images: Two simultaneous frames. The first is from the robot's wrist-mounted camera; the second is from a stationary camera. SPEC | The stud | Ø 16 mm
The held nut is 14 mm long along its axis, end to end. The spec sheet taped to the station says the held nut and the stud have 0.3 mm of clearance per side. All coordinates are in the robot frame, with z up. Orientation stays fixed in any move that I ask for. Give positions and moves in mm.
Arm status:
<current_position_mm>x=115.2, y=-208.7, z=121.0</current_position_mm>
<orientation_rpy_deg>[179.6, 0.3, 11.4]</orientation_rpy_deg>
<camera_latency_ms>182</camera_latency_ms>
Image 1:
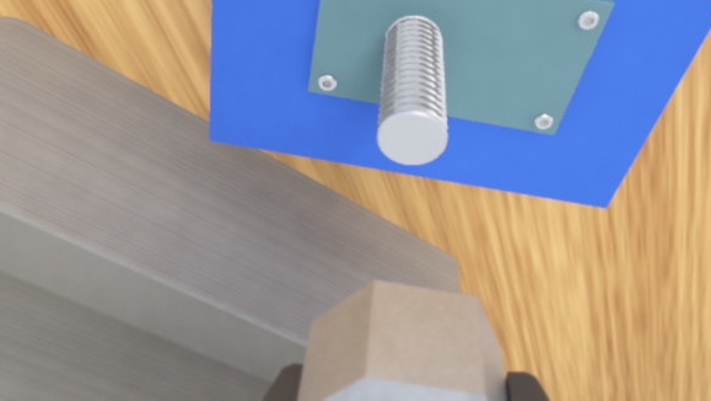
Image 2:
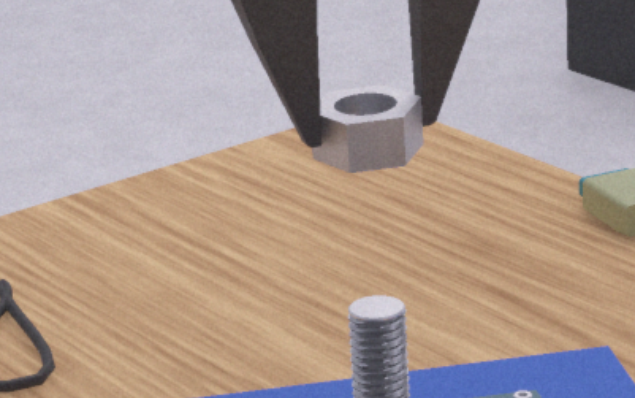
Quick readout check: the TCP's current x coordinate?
115.2 mm
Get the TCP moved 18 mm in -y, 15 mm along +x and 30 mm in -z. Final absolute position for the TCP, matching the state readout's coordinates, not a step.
x=130.2, y=-226.7, z=91.0
